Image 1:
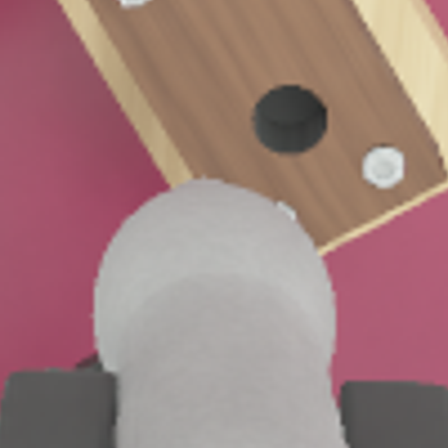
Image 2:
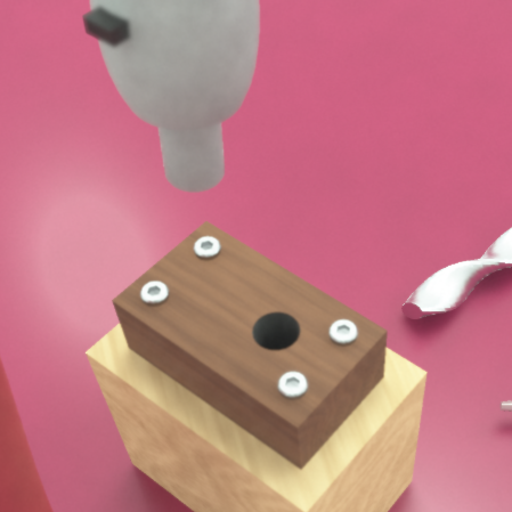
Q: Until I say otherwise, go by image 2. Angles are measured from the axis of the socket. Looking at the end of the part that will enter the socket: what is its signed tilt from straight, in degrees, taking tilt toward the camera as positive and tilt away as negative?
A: 1.7°

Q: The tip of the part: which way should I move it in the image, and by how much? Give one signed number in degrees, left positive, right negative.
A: -3.2°

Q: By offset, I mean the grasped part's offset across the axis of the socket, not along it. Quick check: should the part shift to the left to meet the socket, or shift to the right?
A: It should shift to the right.
